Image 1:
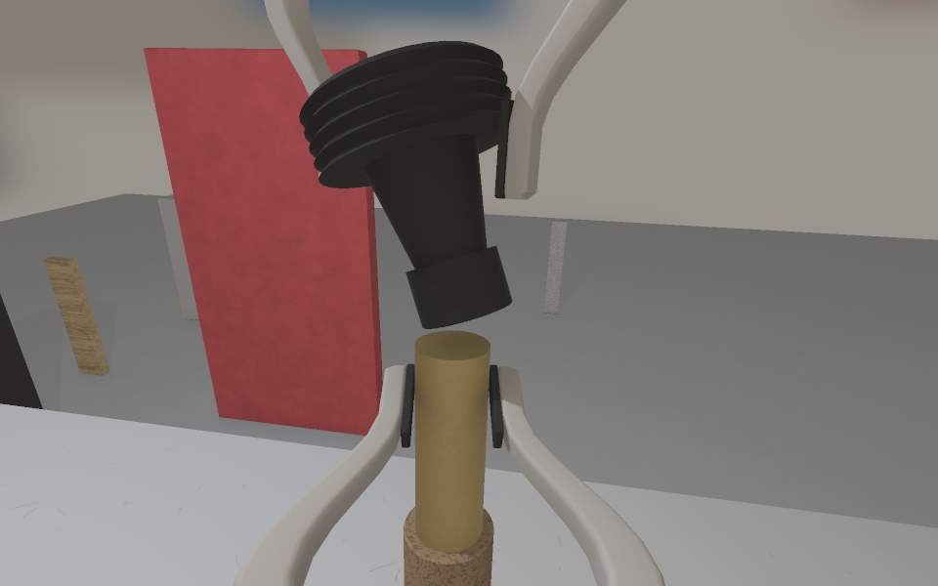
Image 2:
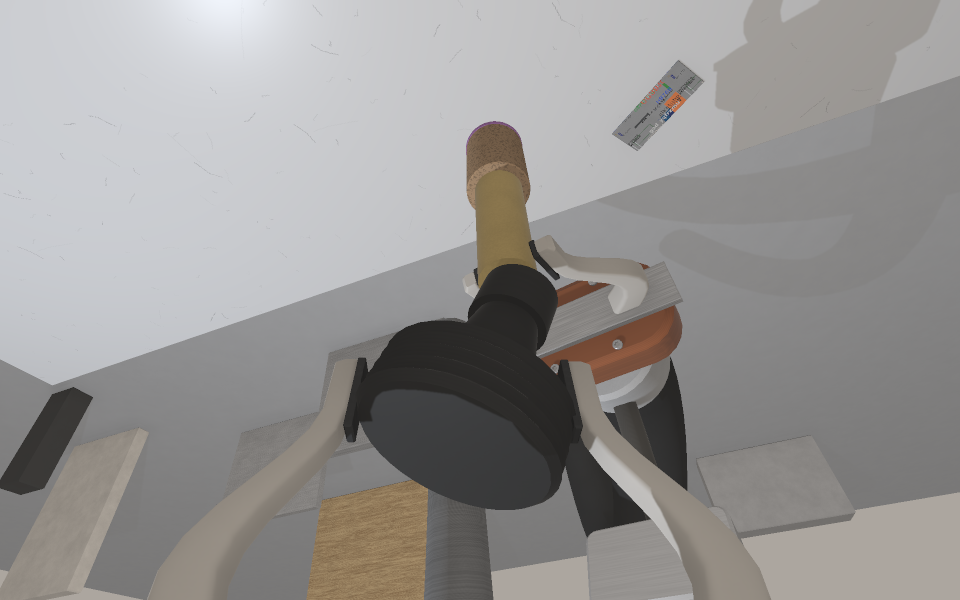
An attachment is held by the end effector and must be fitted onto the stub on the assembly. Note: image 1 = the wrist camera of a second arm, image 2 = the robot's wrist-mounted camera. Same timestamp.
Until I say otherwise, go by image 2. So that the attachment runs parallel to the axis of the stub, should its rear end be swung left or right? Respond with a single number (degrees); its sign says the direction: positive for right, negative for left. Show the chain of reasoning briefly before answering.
Leading end at (520, 294)
50 mm back along its center line: (470, 404)
If it were straight, that would be at (536, 415)
The difference has a component of 63.7 px left
At about 3.57 px/mm, that's 63.7 / 3.57 = 17.8 mm
Its rear end leans asin(17.8 / 50) = 21° that way, so its leading end points right
Answer: 21
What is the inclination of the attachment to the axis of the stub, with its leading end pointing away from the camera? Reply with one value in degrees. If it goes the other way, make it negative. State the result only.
4
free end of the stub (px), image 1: (452, 344)
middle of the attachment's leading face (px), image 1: (467, 314)
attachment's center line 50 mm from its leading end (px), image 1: (417, 145)
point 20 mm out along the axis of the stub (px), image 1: (454, 279)
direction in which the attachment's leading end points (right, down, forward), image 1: [0.28, 0.96, 0.08]
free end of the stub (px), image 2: (508, 281)
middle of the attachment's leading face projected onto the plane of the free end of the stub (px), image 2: (518, 277)
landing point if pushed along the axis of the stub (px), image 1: (466, 344)
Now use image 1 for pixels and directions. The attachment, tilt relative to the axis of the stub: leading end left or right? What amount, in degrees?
right, 18 degrees
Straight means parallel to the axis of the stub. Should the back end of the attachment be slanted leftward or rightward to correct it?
It should be slanted rightward.
